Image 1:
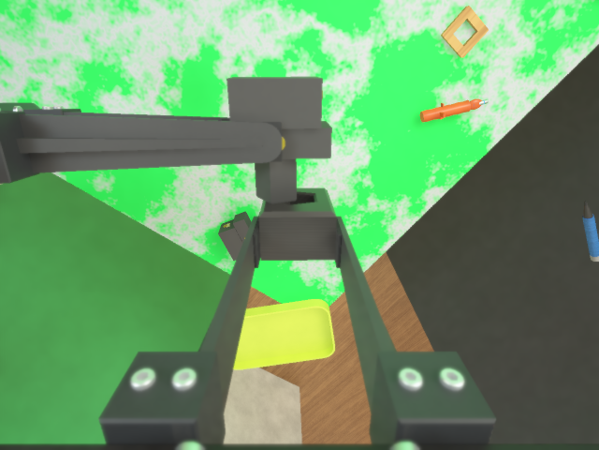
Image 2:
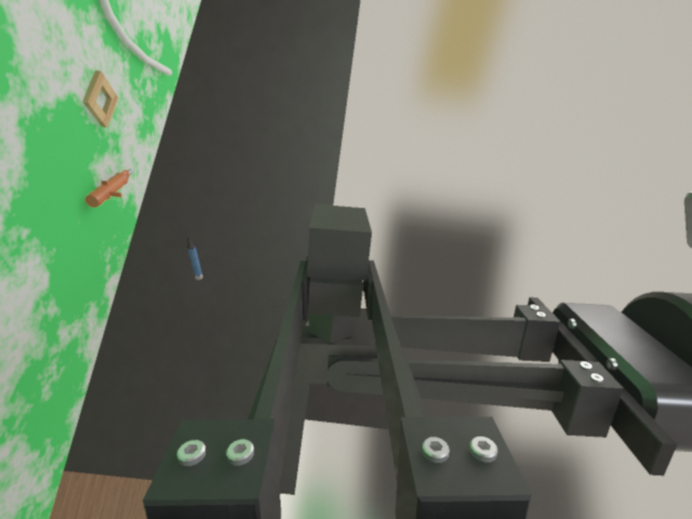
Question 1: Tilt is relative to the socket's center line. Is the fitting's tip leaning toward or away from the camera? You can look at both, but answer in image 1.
It's leaning away from the camera.
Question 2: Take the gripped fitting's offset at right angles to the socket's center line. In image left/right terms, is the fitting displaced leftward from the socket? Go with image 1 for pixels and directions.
Yes
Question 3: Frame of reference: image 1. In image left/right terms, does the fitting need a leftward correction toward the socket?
No
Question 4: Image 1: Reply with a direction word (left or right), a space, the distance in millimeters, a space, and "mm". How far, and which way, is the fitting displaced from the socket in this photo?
left 8.9 mm
